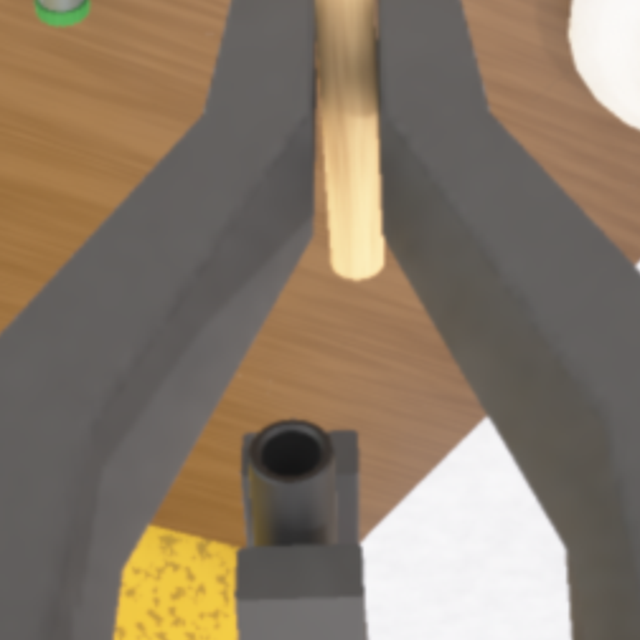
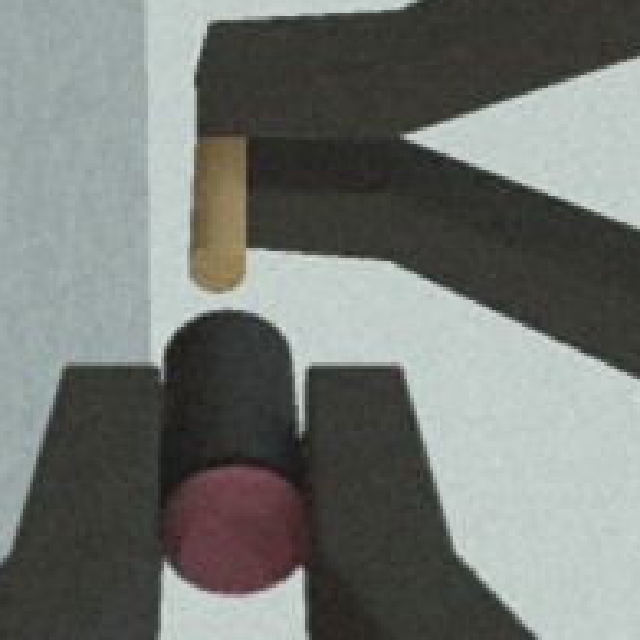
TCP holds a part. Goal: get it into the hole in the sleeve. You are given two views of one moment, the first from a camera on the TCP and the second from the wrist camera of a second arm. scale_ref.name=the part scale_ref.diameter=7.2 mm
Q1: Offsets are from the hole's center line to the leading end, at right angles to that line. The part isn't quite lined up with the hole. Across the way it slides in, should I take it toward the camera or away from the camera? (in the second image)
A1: toward
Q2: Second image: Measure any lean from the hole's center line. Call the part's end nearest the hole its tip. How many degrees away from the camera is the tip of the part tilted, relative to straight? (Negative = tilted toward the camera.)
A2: 2°
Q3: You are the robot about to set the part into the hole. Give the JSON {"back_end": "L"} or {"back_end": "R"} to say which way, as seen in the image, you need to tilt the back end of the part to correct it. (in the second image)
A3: {"back_end": "L"}
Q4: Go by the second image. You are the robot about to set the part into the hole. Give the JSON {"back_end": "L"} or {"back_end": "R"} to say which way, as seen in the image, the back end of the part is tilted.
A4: {"back_end": "R"}
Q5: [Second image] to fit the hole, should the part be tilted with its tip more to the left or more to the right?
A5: right
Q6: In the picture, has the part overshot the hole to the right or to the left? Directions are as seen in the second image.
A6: It has overshot to the left.
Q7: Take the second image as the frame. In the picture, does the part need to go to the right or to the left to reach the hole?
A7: It needs to go to the right.
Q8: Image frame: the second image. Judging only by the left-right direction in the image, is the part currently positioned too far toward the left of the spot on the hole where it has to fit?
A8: Yes
